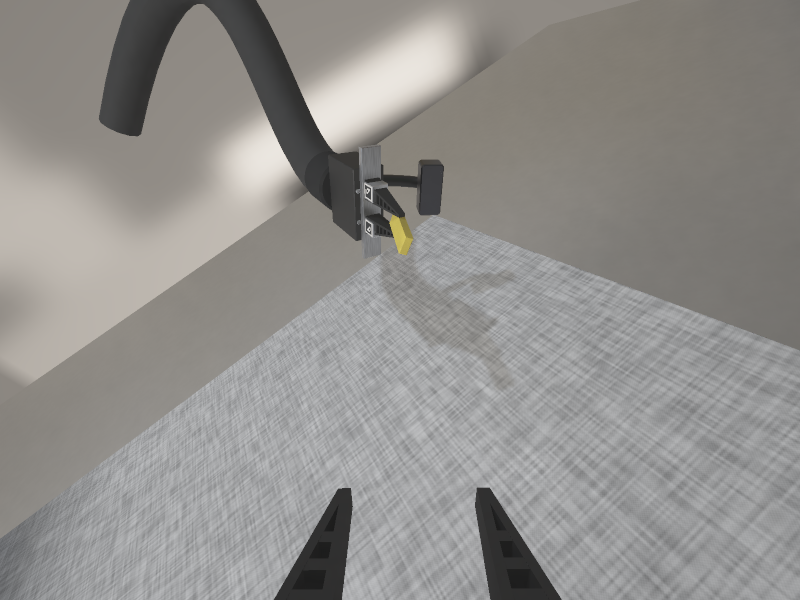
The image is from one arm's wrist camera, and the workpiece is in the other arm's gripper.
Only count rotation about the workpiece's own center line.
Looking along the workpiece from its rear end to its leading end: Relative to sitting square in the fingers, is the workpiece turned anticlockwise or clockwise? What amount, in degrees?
Anticlockwise, 18°
